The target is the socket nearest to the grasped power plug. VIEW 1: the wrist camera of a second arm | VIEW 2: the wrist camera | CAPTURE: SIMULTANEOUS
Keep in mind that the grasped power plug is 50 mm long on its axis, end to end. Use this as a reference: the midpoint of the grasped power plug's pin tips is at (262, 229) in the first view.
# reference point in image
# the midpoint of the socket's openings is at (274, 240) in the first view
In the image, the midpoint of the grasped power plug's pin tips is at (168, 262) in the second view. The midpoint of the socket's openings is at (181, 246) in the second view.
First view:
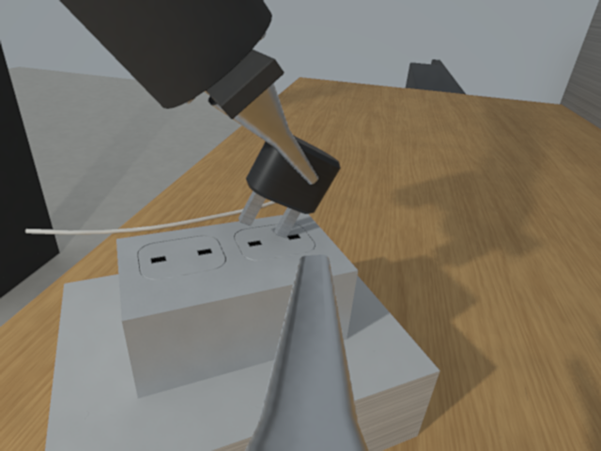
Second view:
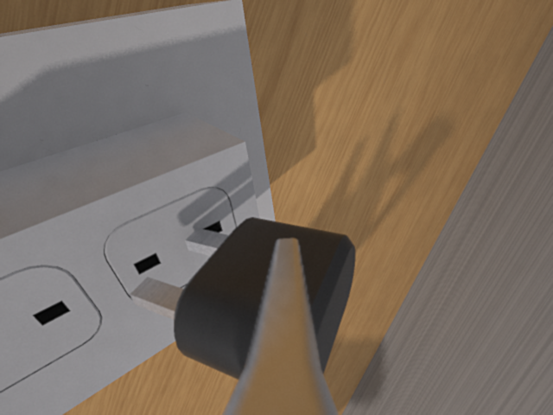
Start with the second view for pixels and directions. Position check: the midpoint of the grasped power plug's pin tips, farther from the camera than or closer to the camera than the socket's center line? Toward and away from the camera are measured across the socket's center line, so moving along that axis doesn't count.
Closer
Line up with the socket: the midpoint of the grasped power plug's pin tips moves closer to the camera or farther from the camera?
Farther
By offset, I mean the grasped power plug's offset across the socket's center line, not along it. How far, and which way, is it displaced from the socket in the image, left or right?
5.7 mm left
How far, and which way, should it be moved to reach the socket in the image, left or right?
5.7 mm right
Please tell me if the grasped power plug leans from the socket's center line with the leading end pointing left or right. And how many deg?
Left, 28°
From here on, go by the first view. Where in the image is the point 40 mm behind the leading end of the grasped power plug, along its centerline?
(299, 162)
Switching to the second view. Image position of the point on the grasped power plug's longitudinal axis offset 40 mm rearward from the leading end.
(296, 300)
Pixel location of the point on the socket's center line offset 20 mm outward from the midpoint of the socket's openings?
(210, 282)
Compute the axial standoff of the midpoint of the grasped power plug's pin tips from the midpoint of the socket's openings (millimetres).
6.6 mm
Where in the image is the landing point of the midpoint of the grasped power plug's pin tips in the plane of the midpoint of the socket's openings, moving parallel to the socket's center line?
(160, 250)
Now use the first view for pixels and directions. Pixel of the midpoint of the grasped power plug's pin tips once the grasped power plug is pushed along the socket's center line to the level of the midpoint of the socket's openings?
(262, 239)
